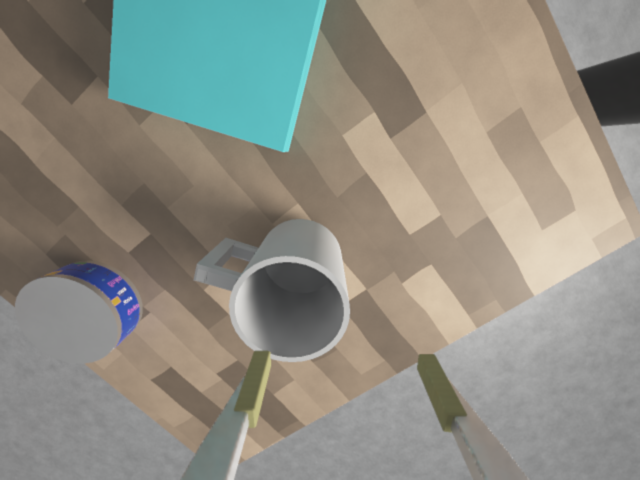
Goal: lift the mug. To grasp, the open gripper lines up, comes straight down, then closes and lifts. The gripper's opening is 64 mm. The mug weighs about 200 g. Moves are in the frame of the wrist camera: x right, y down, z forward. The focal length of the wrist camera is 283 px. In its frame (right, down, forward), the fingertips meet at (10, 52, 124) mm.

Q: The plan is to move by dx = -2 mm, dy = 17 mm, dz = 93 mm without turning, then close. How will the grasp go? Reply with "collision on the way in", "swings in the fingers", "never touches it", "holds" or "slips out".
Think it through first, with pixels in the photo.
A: Open fingertips: (289, 329) and (373, 331)
Their height above the table: 54 mm
Way in: a finger hits the mug at (282, 360).
Answer: collision on the way in

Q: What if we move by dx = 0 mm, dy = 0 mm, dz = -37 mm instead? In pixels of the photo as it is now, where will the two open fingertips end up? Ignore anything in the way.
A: (250, 408) and (459, 413)

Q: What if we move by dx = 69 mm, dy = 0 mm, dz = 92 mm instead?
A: (381, 307) and (465, 309)

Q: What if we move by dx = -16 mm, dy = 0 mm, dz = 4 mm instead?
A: (236, 354) and (377, 357)

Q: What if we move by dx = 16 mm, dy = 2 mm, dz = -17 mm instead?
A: (304, 383) and (475, 387)

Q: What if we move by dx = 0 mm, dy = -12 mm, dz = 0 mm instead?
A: (270, 331) and (417, 334)

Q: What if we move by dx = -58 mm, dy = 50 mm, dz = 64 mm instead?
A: (200, 393) and (296, 395)

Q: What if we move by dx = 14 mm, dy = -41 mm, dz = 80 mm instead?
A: (309, 254) and (398, 256)

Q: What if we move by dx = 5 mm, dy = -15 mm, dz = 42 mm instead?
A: (291, 302) and (401, 304)
